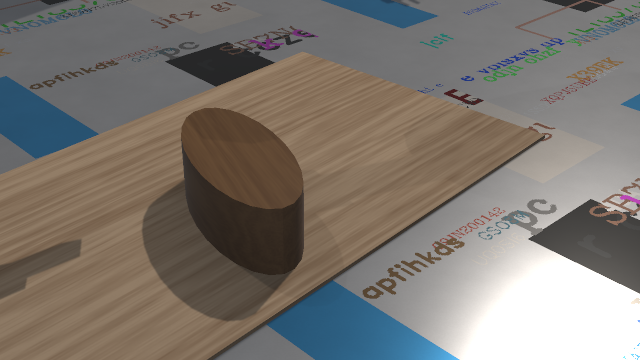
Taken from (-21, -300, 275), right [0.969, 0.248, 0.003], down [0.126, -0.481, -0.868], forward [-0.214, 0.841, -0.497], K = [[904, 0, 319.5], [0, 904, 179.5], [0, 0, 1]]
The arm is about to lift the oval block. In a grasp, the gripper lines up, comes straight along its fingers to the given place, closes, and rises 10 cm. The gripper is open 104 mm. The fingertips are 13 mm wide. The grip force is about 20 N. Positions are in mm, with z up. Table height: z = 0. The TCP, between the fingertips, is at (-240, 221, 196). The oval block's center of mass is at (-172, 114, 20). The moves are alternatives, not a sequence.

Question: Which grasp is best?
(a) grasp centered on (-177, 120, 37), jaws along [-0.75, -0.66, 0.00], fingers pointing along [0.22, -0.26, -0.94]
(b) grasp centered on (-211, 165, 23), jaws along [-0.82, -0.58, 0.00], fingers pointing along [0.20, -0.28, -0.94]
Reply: (a)

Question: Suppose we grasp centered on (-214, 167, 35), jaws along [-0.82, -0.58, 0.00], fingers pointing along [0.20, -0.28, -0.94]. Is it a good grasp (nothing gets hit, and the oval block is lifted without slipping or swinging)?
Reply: No

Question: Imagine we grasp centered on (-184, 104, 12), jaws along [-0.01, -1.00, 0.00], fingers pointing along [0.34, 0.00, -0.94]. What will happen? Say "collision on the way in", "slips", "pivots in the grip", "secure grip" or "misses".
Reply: collision on the way in

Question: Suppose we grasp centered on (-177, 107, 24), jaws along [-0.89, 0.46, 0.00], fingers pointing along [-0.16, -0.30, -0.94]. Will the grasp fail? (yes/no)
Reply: yes

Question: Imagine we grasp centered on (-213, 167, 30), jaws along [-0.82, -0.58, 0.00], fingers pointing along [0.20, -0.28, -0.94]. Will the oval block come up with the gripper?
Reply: No.

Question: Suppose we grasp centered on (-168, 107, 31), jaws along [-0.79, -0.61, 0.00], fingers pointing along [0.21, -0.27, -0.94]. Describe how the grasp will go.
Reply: It's held firmly, and lifts cleanly.

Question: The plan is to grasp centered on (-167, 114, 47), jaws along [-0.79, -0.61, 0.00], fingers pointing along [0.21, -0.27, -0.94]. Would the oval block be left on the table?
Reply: Yes

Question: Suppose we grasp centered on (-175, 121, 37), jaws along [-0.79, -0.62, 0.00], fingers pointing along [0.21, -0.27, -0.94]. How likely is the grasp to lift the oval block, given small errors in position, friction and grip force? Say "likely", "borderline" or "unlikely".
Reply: likely

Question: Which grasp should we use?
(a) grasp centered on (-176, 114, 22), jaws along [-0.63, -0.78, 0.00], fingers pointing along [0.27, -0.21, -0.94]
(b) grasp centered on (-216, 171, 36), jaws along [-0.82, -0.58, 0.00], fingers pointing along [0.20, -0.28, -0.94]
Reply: (a)
